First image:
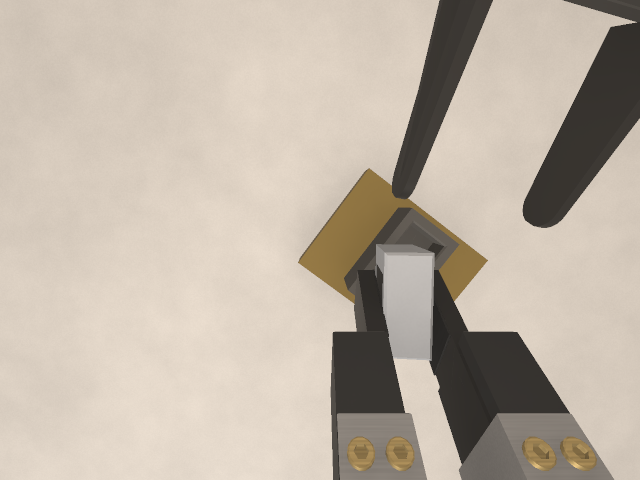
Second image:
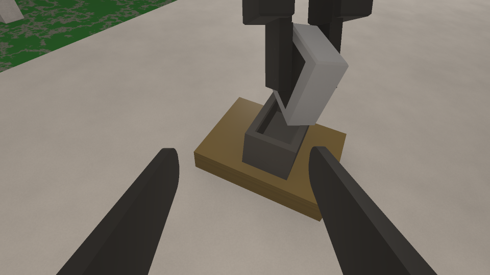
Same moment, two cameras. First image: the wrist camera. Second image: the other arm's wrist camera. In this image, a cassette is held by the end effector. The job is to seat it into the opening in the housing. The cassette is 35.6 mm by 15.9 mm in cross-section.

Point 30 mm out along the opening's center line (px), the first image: (426, 284)

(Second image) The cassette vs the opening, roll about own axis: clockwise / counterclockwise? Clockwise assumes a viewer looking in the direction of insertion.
Counterclockwise
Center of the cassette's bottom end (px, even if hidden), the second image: (290, 104)
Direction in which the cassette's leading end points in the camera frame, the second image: [-0.19, 0.65, 0.73]
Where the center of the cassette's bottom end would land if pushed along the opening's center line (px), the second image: (289, 107)

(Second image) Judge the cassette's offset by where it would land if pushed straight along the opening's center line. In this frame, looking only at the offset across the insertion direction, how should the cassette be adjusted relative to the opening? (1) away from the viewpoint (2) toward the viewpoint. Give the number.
2

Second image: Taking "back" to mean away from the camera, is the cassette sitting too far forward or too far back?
too far back

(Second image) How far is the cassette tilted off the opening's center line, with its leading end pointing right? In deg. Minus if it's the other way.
-7.2

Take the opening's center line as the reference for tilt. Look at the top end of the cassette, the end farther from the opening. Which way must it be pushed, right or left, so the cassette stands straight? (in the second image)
Left

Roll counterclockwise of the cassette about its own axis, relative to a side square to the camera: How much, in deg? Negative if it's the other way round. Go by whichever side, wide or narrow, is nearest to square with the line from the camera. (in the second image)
33.4
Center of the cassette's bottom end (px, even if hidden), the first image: (393, 283)
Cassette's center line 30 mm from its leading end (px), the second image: (310, 58)
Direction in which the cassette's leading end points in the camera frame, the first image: [0.11, -0.06, 0.99]
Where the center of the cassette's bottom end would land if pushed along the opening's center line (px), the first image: (391, 282)
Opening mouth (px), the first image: (403, 267)
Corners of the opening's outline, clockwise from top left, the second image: (280, 93), (308, 102), (289, 143), (256, 130)
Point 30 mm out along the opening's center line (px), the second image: (296, 68)
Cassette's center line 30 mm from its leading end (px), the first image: (404, 300)
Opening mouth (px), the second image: (284, 115)
